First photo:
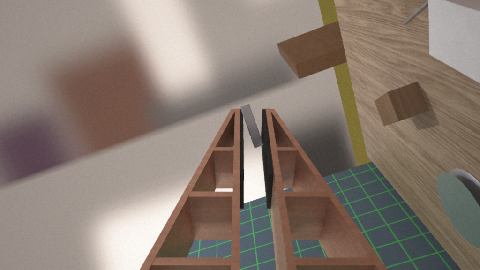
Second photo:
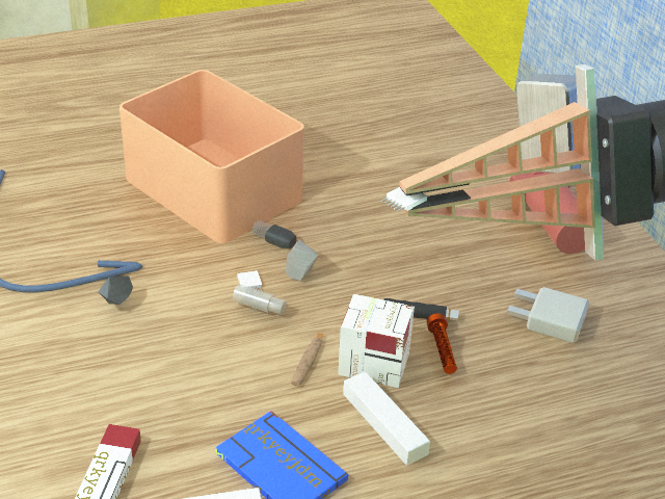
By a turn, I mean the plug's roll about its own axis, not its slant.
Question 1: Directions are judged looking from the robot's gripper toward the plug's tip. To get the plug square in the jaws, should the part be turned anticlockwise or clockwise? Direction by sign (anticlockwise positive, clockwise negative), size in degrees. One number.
-19.2
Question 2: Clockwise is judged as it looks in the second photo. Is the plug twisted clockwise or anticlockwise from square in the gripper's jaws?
clockwise
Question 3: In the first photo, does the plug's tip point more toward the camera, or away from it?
away
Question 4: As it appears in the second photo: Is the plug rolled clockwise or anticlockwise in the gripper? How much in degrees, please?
clockwise, 19.2°
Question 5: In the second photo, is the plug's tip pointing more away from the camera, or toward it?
toward
